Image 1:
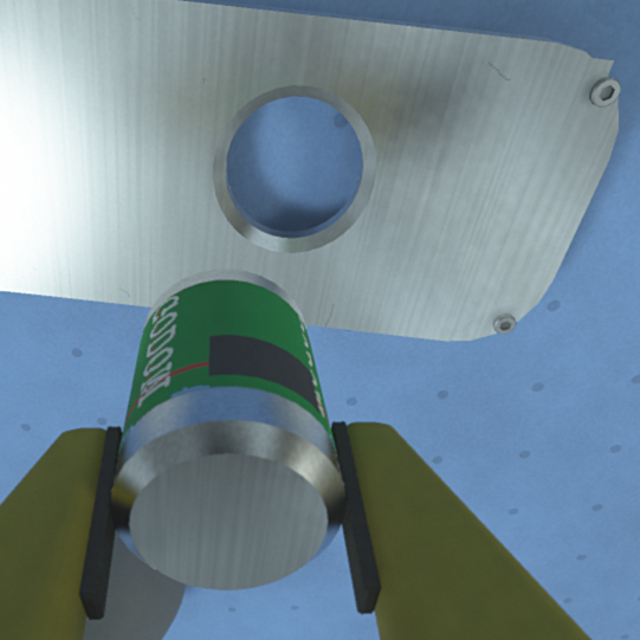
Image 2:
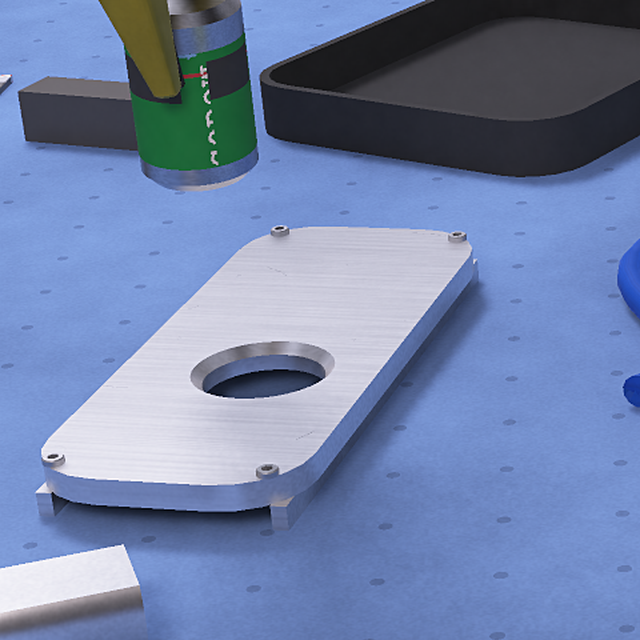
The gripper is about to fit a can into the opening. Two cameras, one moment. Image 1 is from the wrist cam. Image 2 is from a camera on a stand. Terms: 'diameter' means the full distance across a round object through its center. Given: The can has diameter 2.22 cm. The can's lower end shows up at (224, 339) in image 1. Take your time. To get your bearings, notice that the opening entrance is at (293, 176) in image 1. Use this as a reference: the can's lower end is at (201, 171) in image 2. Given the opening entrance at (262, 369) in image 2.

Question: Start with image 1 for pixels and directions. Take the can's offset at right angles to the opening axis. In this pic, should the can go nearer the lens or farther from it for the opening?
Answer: Nearer
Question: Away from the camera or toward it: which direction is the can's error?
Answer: Away from the camera.
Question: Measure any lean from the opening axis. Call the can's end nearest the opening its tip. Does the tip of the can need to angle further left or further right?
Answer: Further right
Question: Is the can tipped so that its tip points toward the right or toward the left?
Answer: Its tip points toward the left.
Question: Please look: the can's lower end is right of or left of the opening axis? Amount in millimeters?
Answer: left, 8.7 mm
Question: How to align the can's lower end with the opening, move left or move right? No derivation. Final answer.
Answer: right
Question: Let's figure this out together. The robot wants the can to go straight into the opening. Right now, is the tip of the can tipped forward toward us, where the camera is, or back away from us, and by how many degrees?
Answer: Back away from us, 2 degrees.
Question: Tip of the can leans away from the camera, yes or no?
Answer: Yes
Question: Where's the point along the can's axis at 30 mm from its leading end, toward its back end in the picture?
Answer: (227, 492)
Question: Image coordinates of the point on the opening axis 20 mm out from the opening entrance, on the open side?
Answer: (294, 220)
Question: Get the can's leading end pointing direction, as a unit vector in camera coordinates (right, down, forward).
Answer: [-0.01, -0.61, 0.79]
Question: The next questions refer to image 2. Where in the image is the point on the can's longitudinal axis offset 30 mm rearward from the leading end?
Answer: (182, 21)
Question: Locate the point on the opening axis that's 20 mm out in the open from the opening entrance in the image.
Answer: (250, 272)
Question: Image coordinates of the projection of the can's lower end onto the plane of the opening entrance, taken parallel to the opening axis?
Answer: (224, 350)
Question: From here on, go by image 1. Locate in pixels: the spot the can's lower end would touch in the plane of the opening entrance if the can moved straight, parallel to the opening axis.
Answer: (240, 232)
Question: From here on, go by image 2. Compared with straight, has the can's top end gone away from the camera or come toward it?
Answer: Toward
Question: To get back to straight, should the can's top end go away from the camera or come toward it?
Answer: Away
